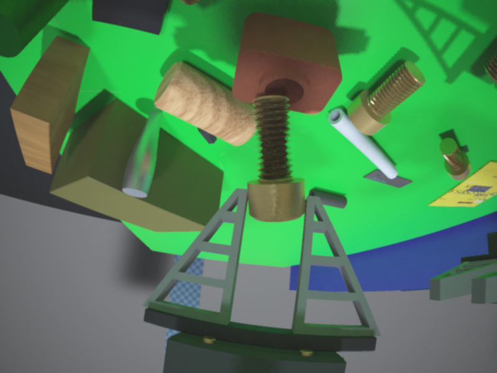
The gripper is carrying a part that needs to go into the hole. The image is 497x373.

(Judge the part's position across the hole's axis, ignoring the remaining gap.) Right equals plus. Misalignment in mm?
-5.8 mm
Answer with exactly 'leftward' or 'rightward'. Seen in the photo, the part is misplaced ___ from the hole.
leftward
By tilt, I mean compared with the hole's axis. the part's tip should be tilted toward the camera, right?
no
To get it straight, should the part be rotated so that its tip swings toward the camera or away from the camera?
Away from the camera
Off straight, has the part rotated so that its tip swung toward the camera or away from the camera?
Toward the camera
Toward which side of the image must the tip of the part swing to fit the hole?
Right
